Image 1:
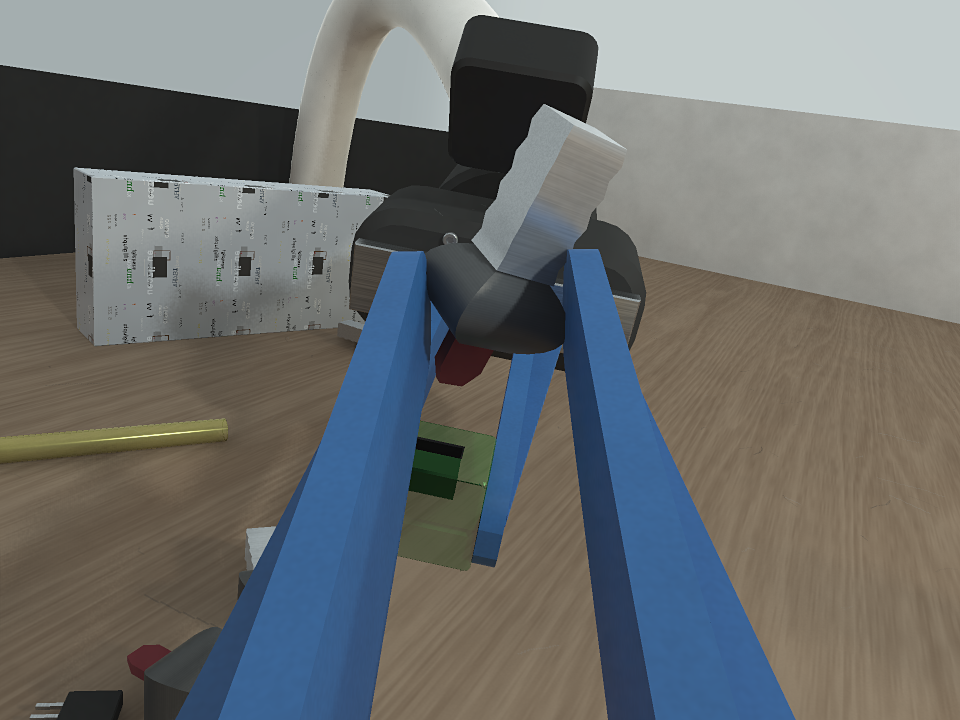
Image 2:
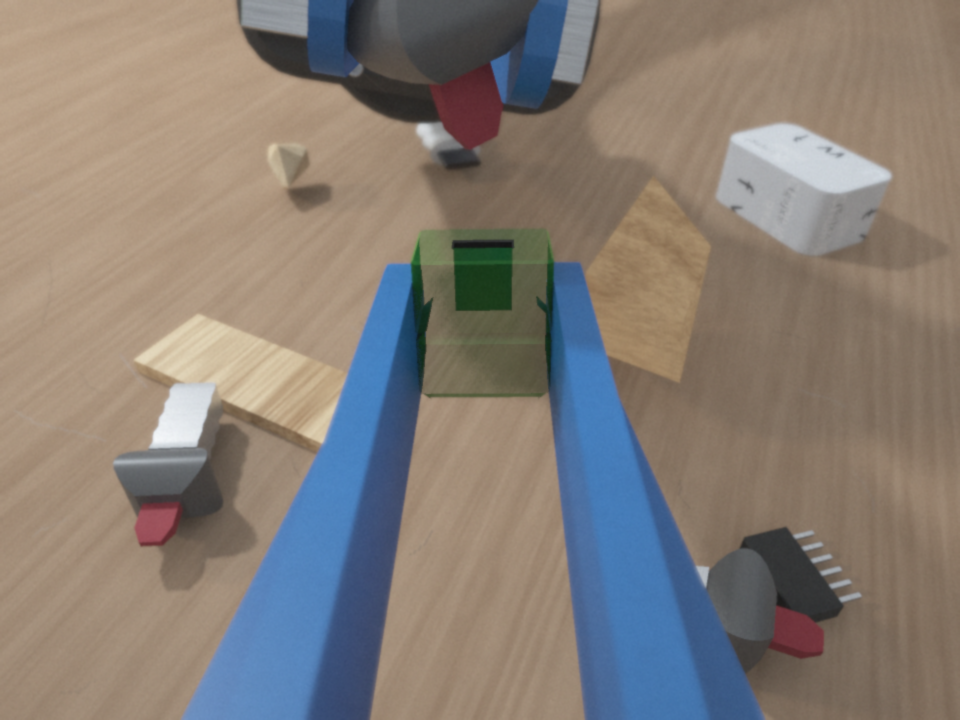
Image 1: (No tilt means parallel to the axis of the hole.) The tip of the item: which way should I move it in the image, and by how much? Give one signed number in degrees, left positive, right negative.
-17°

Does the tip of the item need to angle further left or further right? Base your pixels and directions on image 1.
Further right

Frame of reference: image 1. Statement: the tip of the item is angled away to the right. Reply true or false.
false

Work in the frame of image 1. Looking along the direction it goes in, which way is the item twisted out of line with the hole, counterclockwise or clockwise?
It's twisted 33° counterclockwise out of line.

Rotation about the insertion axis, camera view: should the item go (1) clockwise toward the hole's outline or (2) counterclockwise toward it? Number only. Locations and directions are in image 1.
1

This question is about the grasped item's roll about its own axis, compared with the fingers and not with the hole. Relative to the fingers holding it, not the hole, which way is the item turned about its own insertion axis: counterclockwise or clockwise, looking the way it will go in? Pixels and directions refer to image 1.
Counterclockwise

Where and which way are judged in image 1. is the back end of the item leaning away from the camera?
yes

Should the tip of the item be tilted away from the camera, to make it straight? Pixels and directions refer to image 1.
Yes

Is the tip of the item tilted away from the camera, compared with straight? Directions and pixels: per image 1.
No
